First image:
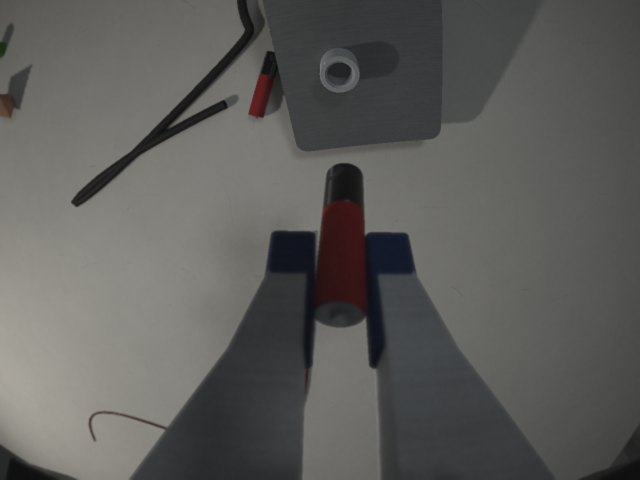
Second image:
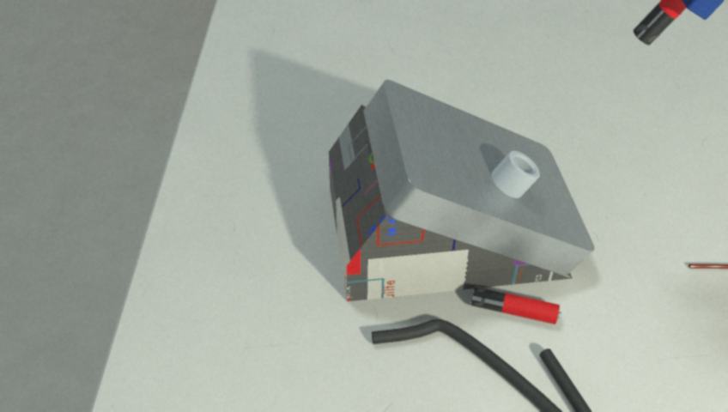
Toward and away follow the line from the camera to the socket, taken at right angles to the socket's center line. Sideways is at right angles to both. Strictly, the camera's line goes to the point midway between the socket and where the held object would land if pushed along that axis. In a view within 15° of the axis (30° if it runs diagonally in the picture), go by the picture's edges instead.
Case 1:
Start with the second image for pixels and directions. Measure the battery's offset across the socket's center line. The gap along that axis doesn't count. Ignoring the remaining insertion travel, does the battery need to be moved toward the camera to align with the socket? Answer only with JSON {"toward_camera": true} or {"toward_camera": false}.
{"toward_camera": false}
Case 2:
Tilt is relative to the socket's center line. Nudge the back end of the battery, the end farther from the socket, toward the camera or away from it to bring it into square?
Away from it
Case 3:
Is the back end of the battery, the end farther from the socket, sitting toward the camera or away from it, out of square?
Toward the camera
